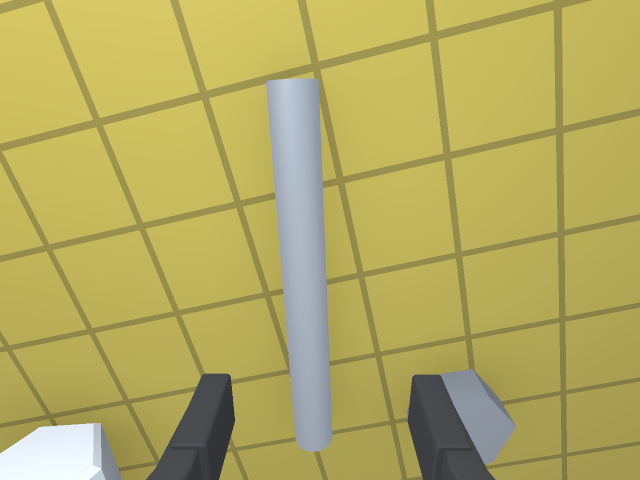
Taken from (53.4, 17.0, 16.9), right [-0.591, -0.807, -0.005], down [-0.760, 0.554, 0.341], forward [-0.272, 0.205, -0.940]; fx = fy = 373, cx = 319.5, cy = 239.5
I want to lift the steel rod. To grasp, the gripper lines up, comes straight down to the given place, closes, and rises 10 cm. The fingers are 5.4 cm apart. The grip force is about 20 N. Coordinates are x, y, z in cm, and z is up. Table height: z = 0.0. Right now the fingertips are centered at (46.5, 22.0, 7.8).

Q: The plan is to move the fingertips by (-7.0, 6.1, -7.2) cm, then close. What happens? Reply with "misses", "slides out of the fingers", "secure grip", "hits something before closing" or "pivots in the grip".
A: pivots in the grip

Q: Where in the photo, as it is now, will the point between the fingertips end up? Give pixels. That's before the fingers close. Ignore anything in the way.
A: (307, 434)
